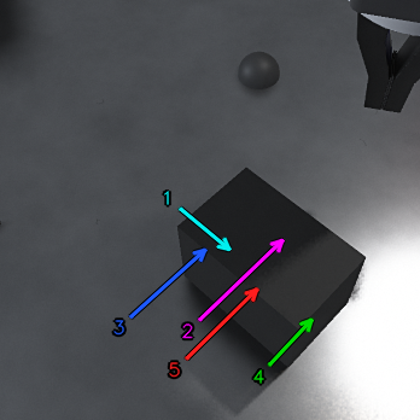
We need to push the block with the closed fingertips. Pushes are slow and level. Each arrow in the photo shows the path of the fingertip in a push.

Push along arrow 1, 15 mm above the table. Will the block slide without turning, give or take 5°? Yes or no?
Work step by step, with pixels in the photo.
The push goes from [180, 209] to [229, 249].
In the photo, it goes mostly right.
The center of mass is at [267, 267]. Projected to the push's height, it's at [266, 279].
The push's line passes through the center of mass.
Pushing right, through the center of mass, slides it with almost no turn.
Answer: Yes
